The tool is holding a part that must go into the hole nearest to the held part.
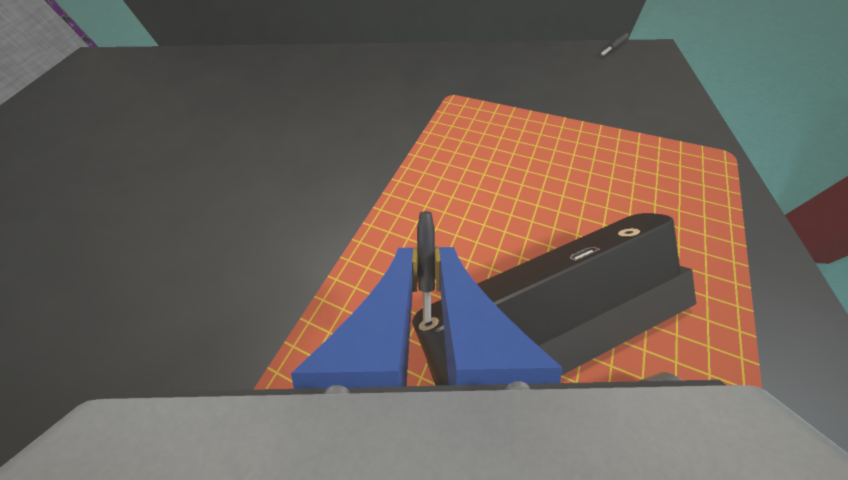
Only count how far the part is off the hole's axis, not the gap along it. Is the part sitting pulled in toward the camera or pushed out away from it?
Pulled in toward the camera, 2 mm.

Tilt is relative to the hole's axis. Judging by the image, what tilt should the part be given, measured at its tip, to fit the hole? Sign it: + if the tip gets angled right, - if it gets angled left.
17°

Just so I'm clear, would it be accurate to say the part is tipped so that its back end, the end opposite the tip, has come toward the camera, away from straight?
Yes

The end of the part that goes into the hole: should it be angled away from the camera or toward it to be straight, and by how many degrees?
Toward the camera, 7°

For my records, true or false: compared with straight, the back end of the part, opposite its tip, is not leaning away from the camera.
True
